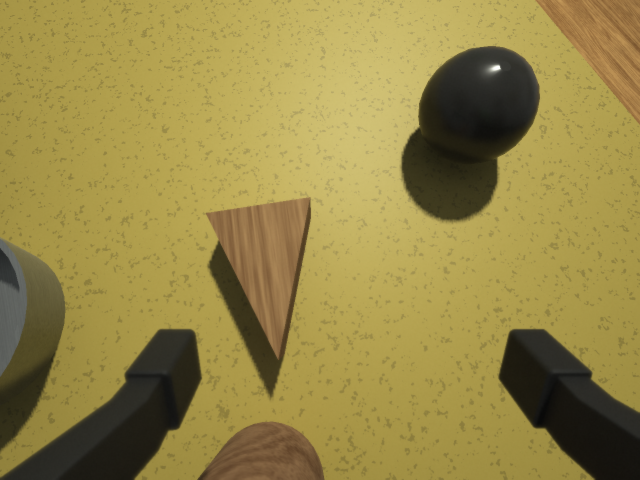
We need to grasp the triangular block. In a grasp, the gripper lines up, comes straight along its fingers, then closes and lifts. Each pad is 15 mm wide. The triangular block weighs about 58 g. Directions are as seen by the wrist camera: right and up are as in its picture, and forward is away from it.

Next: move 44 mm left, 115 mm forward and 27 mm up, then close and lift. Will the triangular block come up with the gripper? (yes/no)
yes
